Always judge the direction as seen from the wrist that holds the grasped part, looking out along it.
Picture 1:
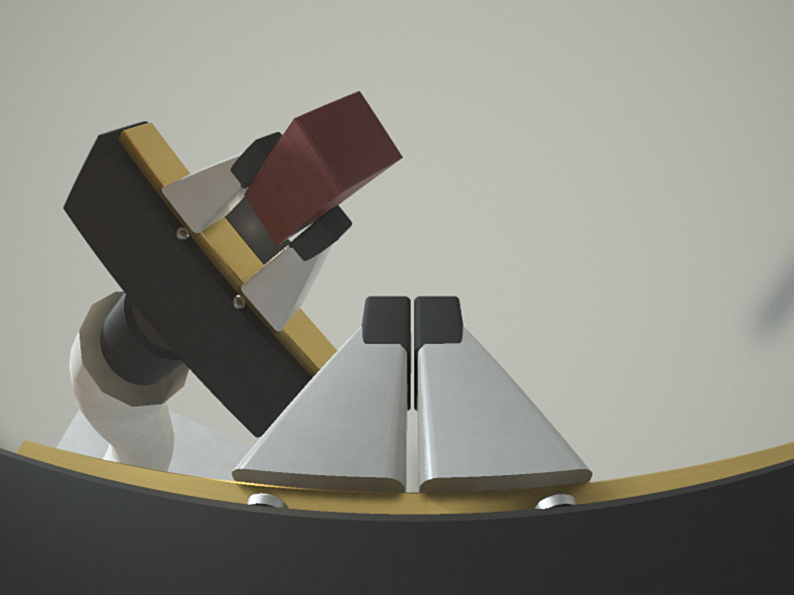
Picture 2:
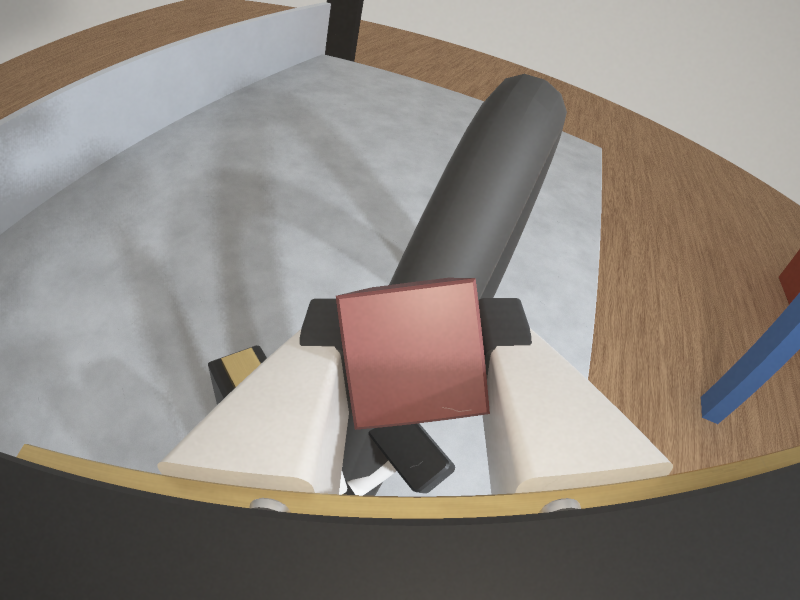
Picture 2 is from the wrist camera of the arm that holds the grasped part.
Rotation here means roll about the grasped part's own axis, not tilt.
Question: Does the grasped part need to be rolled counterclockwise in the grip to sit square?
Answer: no

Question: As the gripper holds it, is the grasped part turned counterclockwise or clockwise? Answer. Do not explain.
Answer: counterclockwise
